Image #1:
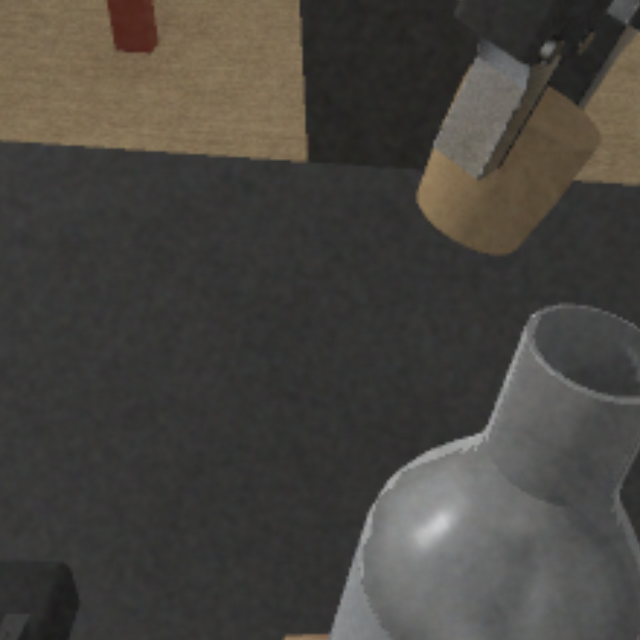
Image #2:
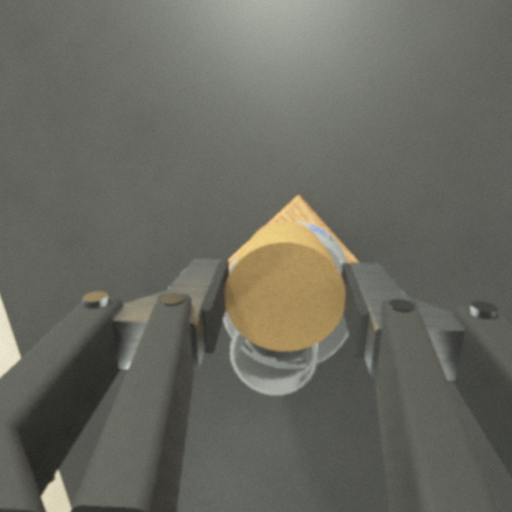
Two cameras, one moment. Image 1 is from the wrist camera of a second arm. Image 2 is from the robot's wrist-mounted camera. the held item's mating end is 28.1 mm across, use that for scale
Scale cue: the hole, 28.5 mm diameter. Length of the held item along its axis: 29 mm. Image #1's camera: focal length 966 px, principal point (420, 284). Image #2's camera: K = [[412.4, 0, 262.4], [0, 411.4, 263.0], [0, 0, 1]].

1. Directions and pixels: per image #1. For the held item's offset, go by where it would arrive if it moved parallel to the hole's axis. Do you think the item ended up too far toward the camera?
No

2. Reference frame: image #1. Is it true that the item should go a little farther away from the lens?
No

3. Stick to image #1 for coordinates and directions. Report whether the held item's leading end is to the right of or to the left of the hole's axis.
Left

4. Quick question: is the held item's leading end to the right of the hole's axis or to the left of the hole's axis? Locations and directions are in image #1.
Left

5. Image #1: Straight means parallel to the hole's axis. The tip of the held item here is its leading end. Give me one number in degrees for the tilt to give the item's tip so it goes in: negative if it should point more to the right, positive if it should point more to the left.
-11°
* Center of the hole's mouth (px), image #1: (600, 349)
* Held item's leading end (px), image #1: (468, 217)
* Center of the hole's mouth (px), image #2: (273, 355)
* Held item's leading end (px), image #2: (284, 258)
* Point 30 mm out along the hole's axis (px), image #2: (261, 397)
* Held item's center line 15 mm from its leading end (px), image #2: (284, 277)
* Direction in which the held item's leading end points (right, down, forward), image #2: [0.05, -0.36, 0.93]
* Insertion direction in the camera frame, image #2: [0.13, -0.19, 0.97]
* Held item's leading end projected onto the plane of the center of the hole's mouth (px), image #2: (287, 252)
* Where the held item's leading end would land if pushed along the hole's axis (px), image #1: (454, 261)

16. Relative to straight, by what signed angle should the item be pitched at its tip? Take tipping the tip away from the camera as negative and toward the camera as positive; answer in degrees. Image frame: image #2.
-9°

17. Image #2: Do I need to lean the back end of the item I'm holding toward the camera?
Yes.
